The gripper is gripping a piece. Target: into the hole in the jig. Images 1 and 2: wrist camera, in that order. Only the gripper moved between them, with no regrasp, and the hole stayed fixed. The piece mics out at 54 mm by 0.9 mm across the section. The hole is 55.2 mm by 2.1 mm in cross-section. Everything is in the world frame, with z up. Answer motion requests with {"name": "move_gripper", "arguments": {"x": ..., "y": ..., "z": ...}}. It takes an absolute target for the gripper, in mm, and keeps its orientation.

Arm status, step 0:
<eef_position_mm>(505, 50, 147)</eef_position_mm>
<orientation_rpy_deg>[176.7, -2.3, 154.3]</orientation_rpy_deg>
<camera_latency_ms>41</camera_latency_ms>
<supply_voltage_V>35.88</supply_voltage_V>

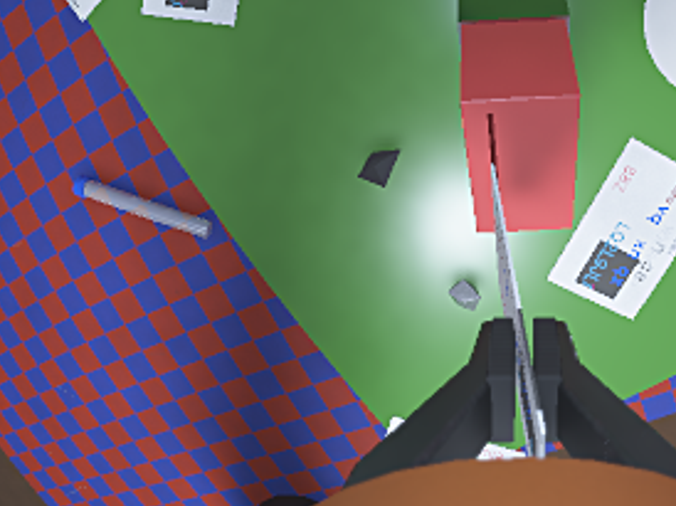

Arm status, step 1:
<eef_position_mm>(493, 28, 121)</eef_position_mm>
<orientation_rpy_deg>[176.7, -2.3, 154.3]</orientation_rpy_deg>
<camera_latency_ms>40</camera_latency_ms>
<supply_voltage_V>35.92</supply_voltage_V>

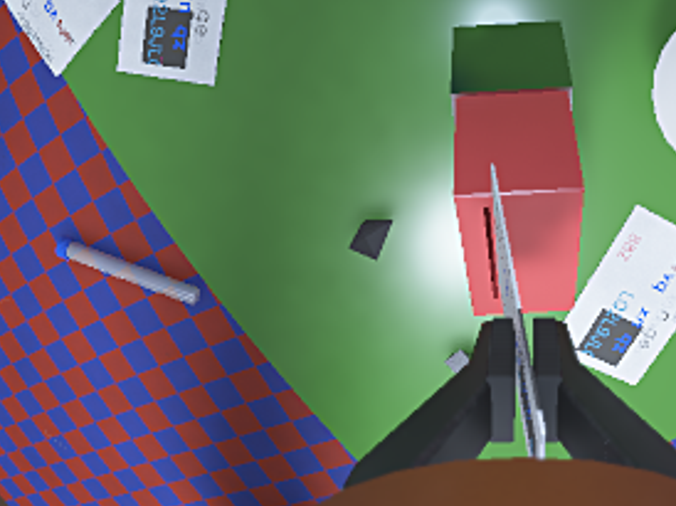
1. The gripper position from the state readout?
(493, 28, 121)
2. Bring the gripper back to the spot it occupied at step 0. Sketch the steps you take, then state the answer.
Now at (493, 28, 121)
Move by (12, 22, 26)
x: 493 + 12 = 505
y: 28 + 22 = 50
z: 121 + 26 = 147
Final answer: {"name": "move_gripper", "arguments": {"x": 505, "y": 50, "z": 147}}
